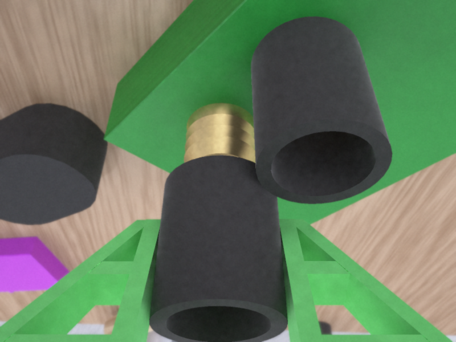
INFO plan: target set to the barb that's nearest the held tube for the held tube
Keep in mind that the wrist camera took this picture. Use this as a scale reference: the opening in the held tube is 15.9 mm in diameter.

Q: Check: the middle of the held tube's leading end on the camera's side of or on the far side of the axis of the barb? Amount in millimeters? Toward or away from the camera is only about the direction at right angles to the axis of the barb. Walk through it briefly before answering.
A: Leading end at (220, 190), barb at (220, 172)
Gap along the axis ≈ 7.8 mm
Pushed straight on, it lands at (221, 158)
Its miss has a component of 14.3 px towards the camera
Scale that way ≈ 3.14 px/mm
Offset = 14.3 / 3.14 = 4.6 mm
Answer: 4.6 mm to the camera's side
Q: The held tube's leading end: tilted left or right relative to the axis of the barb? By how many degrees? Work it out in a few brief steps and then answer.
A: Leading end at (220, 190)
20 mm back along its center line: (219, 293)
If it were straight, that would be at (218, 293)
The difference has a component of 0.2 px right
At about 6.38 px/mm, that's 0.2 / 6.38 = 0.0 mm
Its back end leans asin(0.0 / 20) = 0° that way
Answer: 0°
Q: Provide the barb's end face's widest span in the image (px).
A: 59
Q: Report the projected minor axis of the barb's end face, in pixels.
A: 36
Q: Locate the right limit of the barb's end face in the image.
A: (250, 172)
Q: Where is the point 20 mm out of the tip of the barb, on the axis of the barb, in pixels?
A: (219, 261)
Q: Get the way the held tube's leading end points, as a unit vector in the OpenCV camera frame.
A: [0.00, -0.78, 0.62]
